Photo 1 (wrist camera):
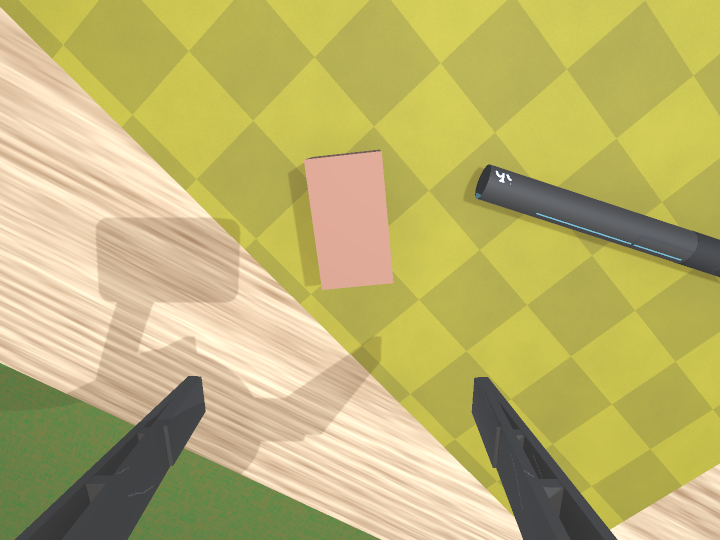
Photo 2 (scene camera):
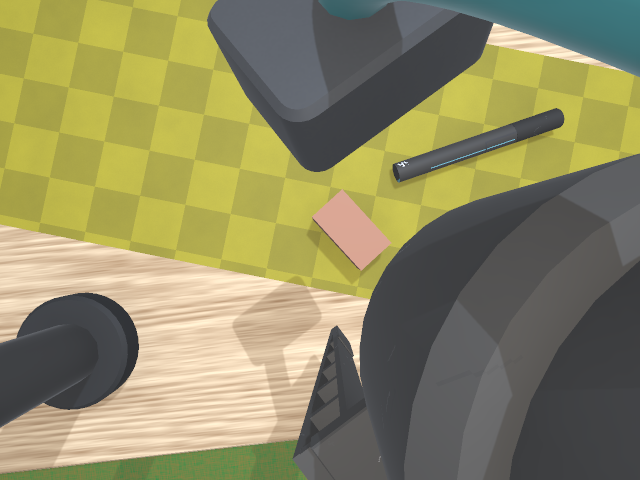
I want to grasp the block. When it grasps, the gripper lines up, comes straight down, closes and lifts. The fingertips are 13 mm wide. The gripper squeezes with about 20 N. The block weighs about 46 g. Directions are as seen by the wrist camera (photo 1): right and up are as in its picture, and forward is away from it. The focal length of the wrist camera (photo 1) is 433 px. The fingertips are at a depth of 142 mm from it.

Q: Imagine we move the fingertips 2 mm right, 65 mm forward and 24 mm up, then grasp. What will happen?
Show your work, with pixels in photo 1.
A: Open fingertips: (256, 305) and (440, 305)
Their height above the table: 15 mm
Way in: clear.
Between the pads: nothing. They close 6 mm to the side of it.
Answer: The fingers miss it, and close on air.

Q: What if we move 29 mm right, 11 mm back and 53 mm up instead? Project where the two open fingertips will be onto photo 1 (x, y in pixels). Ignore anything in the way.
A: (286, 228) and (578, 227)

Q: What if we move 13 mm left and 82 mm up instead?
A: (163, 143) and (431, 141)

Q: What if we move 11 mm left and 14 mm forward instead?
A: (188, 382) and (432, 383)

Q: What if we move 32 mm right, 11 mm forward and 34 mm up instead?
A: (304, 287) and (555, 287)

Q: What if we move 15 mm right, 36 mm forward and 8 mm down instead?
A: (271, 388) and (486, 389)

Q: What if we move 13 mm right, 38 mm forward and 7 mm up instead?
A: (268, 350) and (480, 350)
